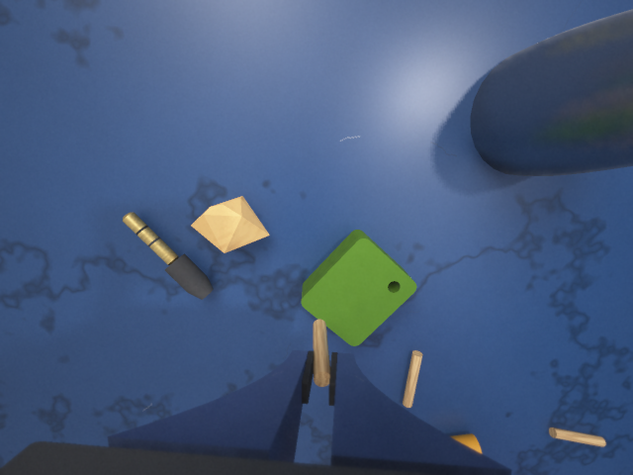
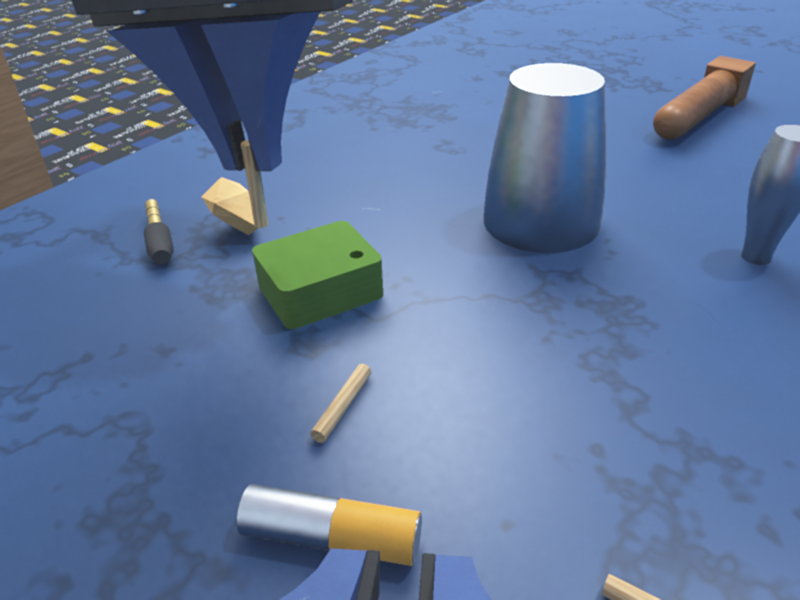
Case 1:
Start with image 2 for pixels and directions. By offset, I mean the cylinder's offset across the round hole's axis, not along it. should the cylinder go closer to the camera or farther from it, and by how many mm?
closer to the camera, 7.4 mm
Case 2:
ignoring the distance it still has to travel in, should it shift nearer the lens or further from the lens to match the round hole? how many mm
nearer the lens, 7.4 mm
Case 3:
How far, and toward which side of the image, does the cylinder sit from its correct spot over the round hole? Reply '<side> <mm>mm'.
left 36.1mm
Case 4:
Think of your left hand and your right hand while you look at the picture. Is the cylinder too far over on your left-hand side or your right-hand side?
It's too far over on the left-hand side.
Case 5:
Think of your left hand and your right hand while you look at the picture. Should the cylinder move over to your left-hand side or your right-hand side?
It should move over to the right-hand side.
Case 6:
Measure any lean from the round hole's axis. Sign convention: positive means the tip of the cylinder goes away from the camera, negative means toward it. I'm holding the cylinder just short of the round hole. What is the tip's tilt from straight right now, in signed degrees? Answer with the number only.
-2
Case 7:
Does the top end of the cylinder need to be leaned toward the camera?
Yes
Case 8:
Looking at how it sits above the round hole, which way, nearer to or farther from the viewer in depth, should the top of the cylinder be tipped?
Toward the viewer
